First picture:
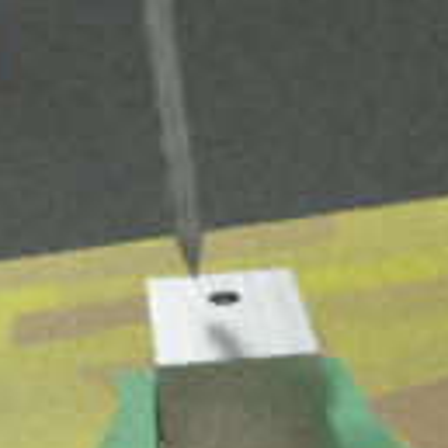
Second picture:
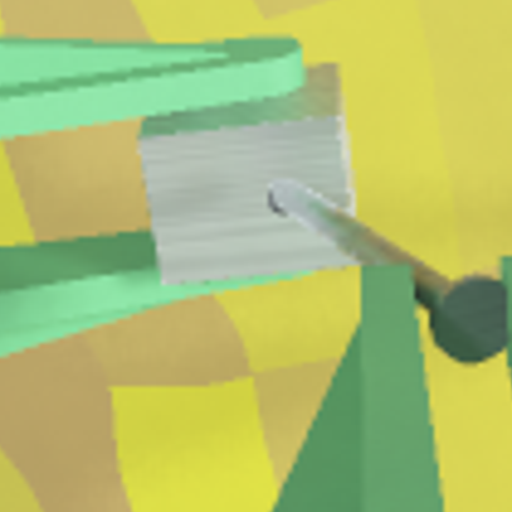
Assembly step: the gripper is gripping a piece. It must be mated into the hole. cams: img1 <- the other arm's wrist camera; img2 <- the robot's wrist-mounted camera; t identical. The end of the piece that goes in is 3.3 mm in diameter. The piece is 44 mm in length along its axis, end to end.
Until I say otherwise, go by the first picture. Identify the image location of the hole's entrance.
(224, 298)
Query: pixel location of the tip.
(195, 279)
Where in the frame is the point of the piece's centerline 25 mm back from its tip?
(163, 54)
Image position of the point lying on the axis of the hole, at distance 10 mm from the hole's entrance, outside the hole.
(219, 215)
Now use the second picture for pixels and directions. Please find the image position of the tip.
(271, 182)
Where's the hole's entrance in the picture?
(285, 199)
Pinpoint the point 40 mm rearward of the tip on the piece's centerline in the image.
(452, 305)
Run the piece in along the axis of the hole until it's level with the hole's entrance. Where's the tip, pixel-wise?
(272, 171)
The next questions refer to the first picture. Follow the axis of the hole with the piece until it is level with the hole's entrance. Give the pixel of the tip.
(196, 304)
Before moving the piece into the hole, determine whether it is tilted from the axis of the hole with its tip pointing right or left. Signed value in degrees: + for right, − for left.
4
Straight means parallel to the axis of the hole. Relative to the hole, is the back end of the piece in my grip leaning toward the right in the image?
No
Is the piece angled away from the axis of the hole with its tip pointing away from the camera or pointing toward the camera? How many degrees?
Toward, 24 degrees
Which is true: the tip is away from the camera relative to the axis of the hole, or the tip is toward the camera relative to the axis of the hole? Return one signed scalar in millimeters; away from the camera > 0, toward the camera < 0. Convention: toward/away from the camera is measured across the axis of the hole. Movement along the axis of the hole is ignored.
-1.2
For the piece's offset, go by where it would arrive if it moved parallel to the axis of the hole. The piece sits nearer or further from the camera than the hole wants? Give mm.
Nearer, 1.2 mm.
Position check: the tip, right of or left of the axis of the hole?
Left
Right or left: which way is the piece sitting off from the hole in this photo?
left
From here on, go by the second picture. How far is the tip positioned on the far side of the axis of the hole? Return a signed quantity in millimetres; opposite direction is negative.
-2.9
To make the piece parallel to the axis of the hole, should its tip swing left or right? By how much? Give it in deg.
Right, 23 degrees
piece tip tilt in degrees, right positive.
-23
